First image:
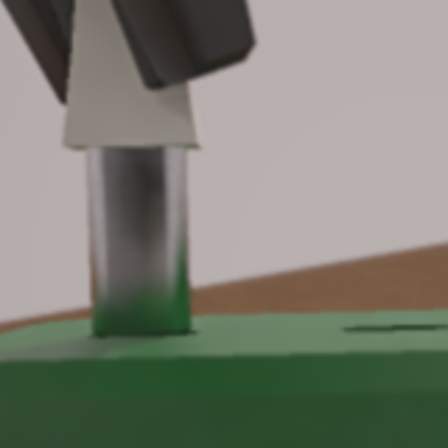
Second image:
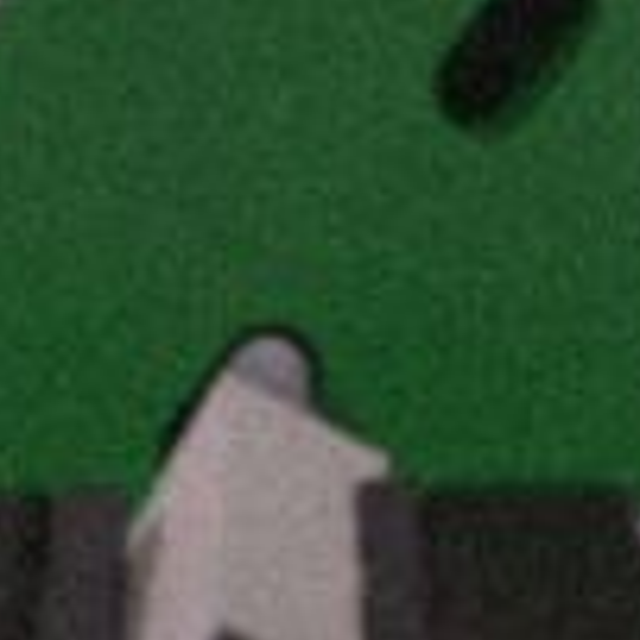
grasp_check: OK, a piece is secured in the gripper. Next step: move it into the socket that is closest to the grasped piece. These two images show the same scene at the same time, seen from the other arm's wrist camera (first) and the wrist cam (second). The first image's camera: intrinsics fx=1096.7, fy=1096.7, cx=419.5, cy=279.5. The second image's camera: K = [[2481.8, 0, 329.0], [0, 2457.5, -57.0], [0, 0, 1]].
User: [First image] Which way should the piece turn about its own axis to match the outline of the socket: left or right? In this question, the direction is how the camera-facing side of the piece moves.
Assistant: Left
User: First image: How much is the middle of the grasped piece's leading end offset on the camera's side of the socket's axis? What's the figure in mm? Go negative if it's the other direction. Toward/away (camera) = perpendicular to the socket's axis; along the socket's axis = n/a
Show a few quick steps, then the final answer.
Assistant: The first image: tip at (142, 332), socket at (144, 334)
The second image: tip at (244, 419), socket at (241, 413)
Let g be the gap along the axis, d the offset away from the first image's camera, and s the offset to the right in the first image
s ≈ -0.1 mm
In the first image it looks 0.1 mm out along the axis: 1.0 g + 0.09 d = 0.1
In the second image it looks 0.2 mm across the axis (right is positive): -0.95 d + 0.33 s = 0.2
Solving: g = 0.1 mm, d = -0.2 mm
=> 0.2
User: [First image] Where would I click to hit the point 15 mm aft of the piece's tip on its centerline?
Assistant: (135, 122)
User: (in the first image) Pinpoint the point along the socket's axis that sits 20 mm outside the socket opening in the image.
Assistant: (133, 54)
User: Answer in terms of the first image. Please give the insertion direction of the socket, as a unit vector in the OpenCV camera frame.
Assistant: [0.02, 1.00, 0.05]
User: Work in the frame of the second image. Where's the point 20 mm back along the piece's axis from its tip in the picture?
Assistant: (237, 600)
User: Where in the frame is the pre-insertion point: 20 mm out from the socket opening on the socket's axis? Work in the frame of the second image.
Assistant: (229, 593)
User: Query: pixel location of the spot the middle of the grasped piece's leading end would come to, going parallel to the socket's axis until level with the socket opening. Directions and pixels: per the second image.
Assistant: (245, 418)
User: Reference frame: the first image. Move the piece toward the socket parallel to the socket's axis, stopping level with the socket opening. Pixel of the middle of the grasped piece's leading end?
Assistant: (142, 334)
